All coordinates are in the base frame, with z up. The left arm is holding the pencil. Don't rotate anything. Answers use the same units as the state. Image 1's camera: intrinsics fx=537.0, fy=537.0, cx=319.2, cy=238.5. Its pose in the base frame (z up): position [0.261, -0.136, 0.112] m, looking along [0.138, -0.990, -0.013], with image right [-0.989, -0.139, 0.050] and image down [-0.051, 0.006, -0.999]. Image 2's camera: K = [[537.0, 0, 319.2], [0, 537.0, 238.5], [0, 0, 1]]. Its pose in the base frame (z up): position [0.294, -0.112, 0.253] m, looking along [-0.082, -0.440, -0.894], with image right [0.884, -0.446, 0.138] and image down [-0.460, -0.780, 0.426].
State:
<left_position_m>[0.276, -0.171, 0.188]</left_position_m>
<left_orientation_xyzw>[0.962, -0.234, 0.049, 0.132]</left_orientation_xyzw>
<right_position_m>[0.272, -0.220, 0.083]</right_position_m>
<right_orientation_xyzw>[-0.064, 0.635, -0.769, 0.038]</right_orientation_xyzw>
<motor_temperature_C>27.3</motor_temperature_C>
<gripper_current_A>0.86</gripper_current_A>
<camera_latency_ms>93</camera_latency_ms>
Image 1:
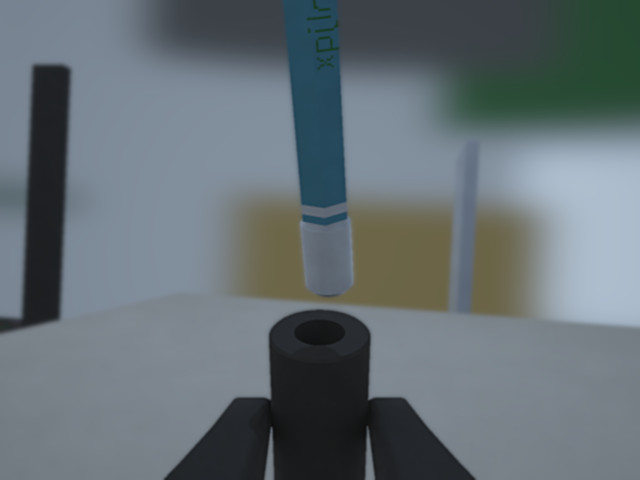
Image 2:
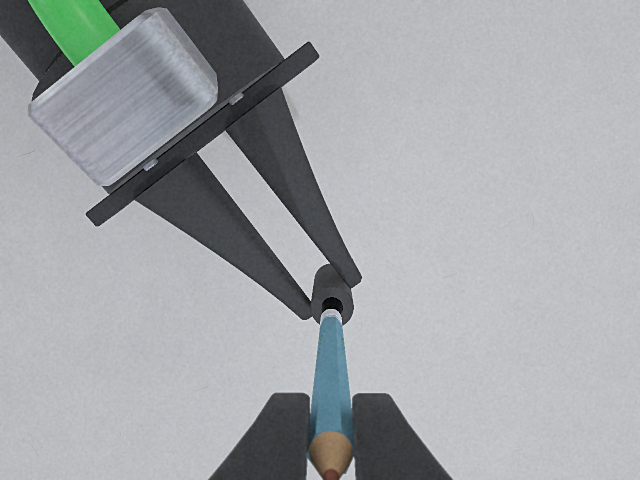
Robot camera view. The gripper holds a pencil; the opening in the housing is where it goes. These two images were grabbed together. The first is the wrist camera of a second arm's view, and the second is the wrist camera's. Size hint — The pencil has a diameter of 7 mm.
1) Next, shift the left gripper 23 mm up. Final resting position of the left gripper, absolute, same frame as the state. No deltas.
[0.276, -0.171, 0.211]
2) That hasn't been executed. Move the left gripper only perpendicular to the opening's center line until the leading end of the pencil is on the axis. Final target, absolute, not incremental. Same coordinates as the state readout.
[0.277, -0.169, 0.187]
